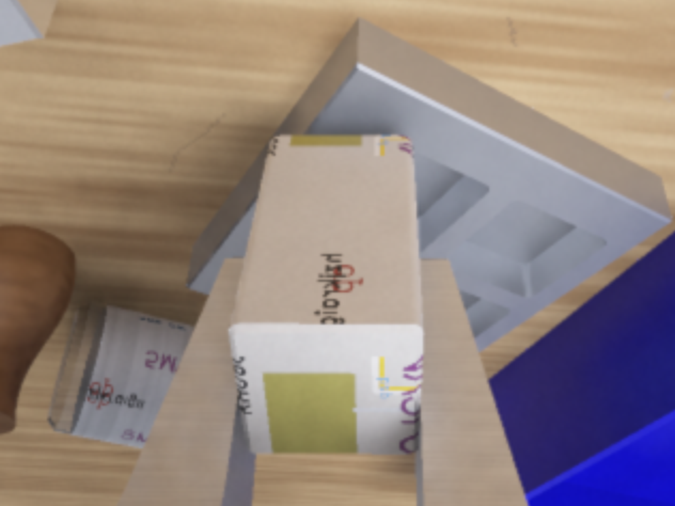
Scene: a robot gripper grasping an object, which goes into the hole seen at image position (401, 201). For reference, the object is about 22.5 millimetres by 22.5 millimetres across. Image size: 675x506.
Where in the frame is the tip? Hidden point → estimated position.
(343, 195)

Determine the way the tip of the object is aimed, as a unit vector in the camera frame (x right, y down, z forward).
[0.01, -0.63, 0.77]

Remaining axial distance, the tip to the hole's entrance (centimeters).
0.69 cm

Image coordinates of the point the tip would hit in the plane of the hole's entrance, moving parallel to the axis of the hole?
(344, 164)

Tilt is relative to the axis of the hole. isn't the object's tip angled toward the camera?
no

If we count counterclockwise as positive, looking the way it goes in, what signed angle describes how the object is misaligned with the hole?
32°

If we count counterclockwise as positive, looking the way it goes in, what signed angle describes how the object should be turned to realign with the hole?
-32°

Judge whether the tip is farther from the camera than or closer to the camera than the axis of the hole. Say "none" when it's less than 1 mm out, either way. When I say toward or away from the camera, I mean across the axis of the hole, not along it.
Closer

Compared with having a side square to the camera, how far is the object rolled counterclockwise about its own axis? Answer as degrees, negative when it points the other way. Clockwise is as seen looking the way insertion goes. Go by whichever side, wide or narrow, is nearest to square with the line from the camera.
+5
